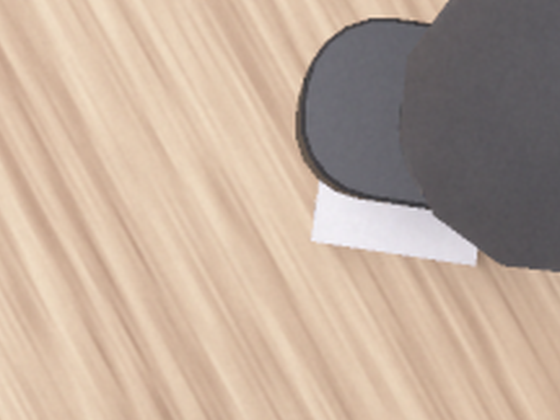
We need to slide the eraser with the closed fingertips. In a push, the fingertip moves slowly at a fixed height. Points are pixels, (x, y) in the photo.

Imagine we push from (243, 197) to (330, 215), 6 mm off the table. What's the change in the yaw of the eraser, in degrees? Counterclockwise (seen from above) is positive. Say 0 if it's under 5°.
0
